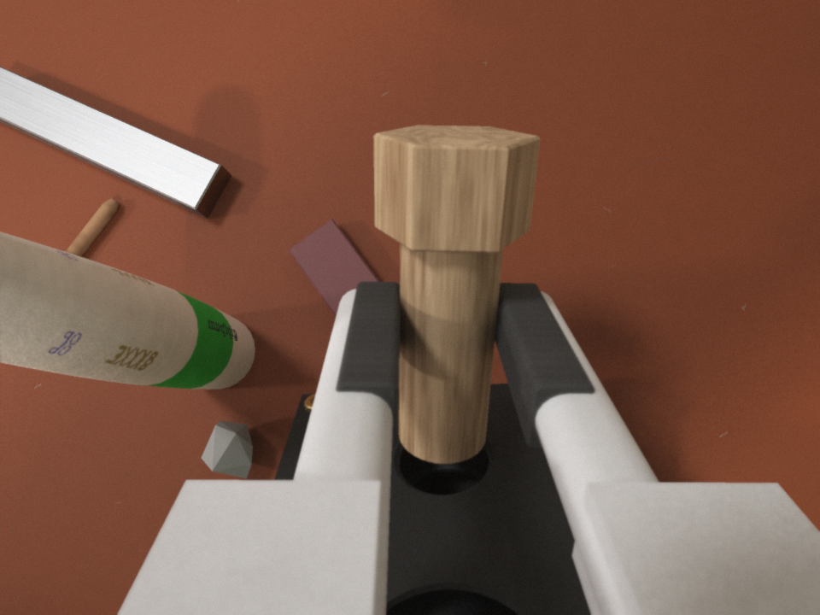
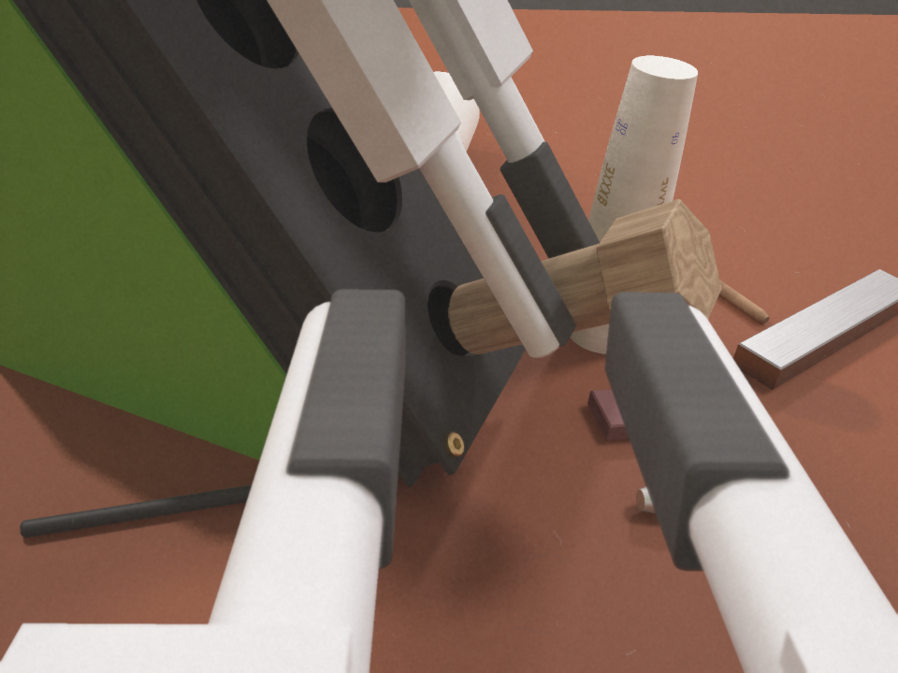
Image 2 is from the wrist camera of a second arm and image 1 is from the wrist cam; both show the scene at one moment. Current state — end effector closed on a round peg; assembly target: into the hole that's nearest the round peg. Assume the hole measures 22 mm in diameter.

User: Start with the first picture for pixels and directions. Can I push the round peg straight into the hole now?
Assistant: No. Tilt the round peg's back end 6° left and 4° to the near side, pivoting on its tip. Move the round peg 1.9 mm to the near side. Then slide it straight in.

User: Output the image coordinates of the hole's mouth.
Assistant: (443, 455)

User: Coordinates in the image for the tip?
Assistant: (441, 440)

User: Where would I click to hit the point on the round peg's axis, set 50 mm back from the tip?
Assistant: (451, 244)

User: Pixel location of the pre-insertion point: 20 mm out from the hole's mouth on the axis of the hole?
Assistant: (437, 391)

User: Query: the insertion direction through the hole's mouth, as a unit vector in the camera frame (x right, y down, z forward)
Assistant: [0.10, 0.87, 0.49]

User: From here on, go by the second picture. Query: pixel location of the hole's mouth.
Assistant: (454, 319)

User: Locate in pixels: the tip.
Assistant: (467, 320)

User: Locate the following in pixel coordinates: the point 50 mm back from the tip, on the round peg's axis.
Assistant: (616, 280)

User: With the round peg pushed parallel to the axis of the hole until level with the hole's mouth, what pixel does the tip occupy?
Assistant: (458, 324)

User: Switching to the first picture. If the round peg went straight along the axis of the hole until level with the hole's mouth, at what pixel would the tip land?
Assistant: (442, 450)
